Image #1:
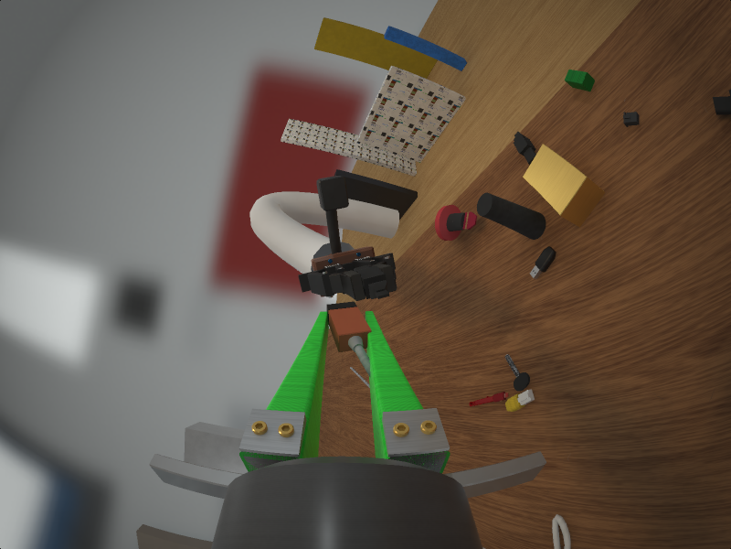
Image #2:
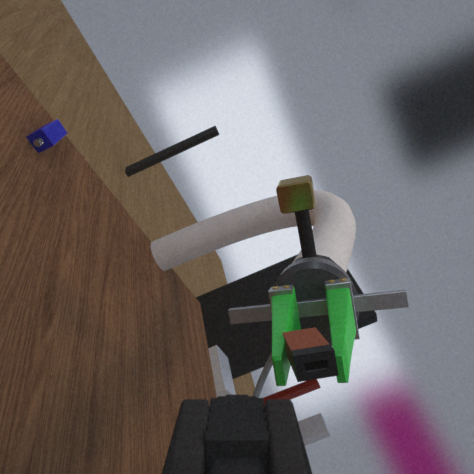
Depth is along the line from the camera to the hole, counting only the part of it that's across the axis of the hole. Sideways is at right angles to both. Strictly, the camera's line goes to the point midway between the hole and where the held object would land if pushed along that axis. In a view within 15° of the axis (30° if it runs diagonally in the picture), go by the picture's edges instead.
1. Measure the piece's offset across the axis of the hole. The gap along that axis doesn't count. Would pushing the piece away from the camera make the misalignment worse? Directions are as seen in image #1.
Yes

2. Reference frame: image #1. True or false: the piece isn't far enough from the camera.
False

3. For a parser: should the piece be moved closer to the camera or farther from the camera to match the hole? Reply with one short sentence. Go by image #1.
It should be moved closer to the camera.

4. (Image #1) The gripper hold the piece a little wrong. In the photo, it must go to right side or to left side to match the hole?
Left side

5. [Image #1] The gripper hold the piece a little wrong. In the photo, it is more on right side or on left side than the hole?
Right side

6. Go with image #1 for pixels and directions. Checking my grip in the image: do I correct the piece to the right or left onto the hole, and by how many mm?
Left, 29.1 mm
